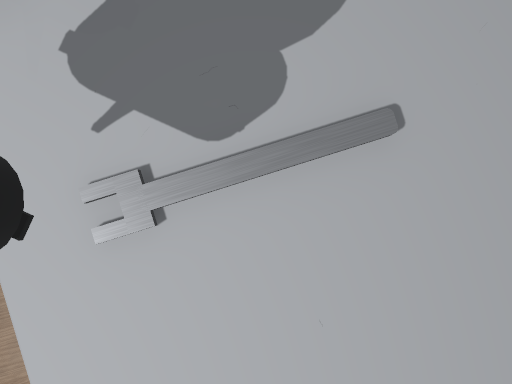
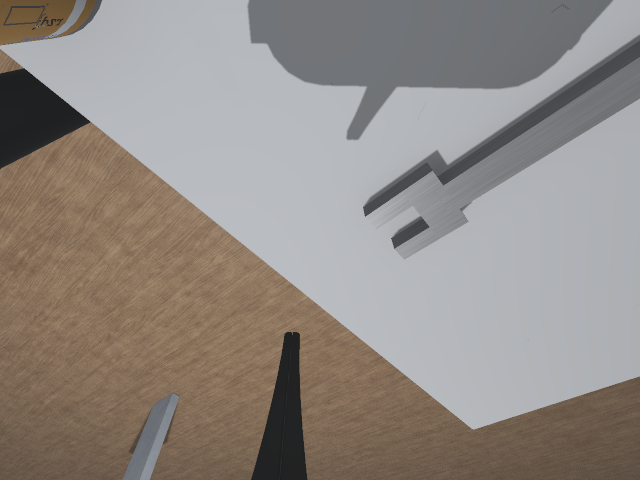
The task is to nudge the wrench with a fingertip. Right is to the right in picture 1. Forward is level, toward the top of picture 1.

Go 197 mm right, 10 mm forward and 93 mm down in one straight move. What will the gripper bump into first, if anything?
The wrench
